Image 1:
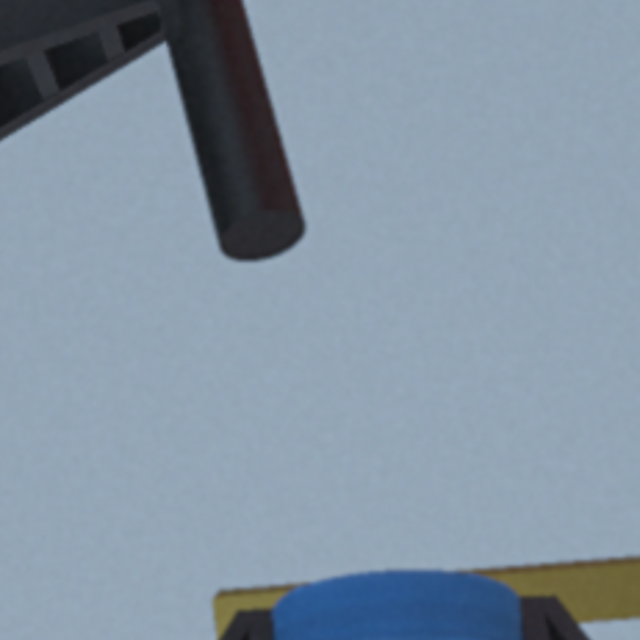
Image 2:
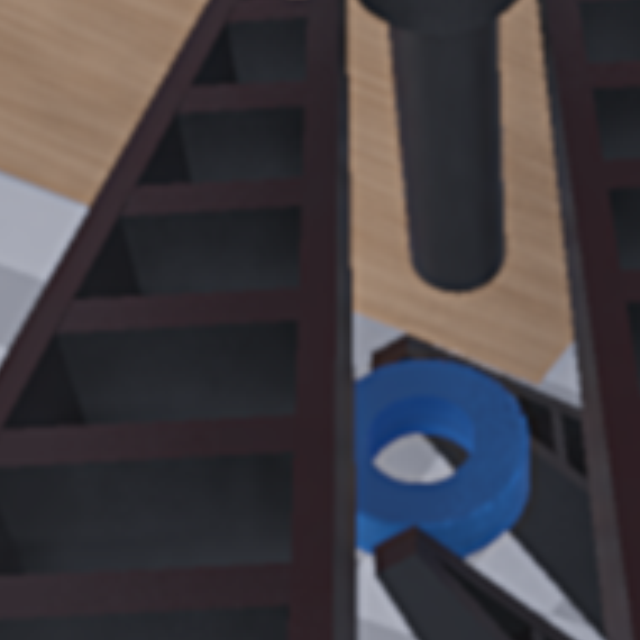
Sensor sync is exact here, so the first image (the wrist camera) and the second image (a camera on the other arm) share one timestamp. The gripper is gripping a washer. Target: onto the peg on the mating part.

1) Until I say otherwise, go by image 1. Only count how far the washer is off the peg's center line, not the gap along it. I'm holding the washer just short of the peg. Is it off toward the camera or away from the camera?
It's off away from the camera.
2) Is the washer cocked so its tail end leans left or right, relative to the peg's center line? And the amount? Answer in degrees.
12° left
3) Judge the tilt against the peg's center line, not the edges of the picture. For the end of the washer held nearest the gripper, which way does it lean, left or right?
left
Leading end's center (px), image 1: (395, 604)
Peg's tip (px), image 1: (262, 237)
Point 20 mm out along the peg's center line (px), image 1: (324, 468)
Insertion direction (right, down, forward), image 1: [-0.23, -0.93, 0.30]
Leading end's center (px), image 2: (420, 437)
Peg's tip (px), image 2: (457, 251)
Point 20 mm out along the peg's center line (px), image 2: (466, 398)
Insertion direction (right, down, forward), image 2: [-0.07, -0.73, -0.68]
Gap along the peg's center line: 30.3 mm
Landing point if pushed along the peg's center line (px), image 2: (399, 225)
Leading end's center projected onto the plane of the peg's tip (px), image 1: (299, 255)
